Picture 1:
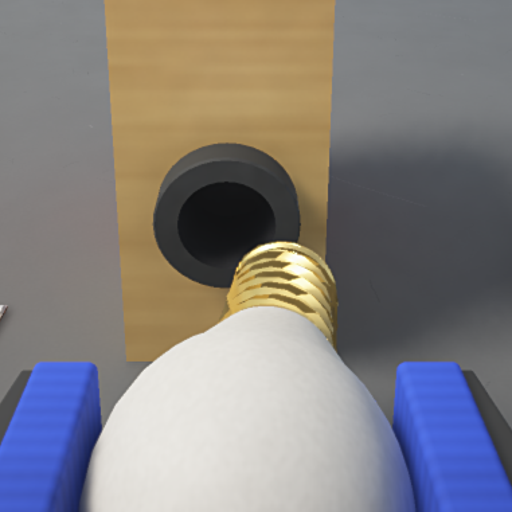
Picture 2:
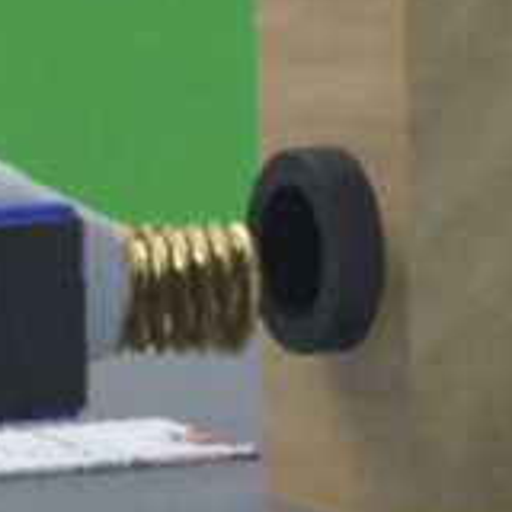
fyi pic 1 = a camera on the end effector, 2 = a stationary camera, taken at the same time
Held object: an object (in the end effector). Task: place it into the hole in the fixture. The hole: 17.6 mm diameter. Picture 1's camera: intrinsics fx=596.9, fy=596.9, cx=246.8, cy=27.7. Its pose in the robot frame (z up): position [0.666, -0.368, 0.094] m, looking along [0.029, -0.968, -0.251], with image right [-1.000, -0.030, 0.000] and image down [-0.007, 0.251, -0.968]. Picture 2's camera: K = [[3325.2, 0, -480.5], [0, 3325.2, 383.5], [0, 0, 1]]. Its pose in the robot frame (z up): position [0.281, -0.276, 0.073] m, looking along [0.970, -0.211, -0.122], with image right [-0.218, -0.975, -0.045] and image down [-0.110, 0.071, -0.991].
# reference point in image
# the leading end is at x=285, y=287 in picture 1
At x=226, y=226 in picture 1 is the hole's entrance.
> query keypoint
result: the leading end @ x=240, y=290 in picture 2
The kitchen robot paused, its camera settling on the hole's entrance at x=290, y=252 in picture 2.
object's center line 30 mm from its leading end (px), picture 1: x=257, y=448
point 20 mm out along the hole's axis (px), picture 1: x=222, y=304
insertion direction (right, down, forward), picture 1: [0.00, -0.25, 0.97]
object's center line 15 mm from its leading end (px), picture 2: x=121, y=288
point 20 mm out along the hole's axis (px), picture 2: x=145, y=262
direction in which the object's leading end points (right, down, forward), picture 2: [1.00, 0.01, 0.09]
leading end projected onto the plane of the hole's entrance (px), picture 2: x=328, y=284
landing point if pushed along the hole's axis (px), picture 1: x=281, y=242
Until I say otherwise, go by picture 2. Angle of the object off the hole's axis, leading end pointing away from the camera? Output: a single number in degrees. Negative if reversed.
-9
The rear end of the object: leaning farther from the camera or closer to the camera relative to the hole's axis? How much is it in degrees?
farther, 9 degrees
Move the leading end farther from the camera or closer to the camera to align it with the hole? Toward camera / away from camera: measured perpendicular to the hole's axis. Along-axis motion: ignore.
farther
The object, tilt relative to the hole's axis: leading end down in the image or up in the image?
down
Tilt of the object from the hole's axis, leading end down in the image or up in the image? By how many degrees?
down, 5 degrees
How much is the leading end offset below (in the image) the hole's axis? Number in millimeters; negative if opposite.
4.4
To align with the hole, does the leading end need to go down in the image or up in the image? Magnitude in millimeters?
up, 4.4 mm
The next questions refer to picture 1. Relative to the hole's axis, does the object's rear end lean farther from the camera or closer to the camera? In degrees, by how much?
closer, 4 degrees
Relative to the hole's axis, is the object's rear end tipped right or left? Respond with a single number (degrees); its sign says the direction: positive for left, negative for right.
9
